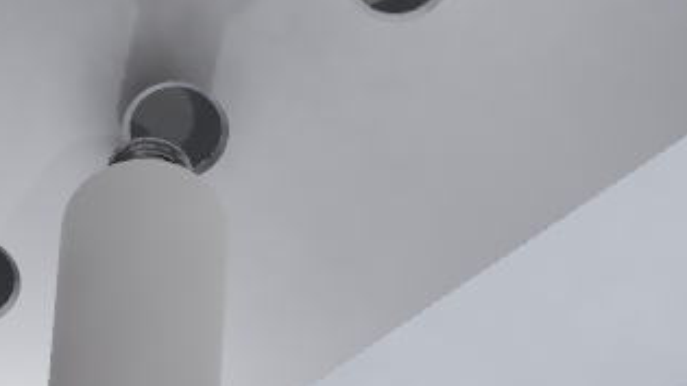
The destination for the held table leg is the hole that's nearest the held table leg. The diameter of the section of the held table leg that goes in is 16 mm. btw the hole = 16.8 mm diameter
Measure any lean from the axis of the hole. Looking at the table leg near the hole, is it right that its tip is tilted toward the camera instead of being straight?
Yes
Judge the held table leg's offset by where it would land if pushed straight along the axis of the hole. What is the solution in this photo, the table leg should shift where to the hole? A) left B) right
B
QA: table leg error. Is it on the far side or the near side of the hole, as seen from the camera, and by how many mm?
Far side, 6.0 mm
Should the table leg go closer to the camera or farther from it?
Closer
